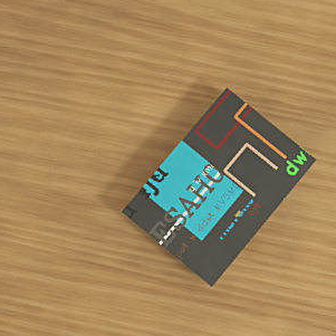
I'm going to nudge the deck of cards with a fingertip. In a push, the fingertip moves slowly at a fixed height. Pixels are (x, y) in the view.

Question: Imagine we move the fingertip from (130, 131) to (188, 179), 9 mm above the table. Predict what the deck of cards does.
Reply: It slides, and turns counterclockwise by about 15° (seen from above).
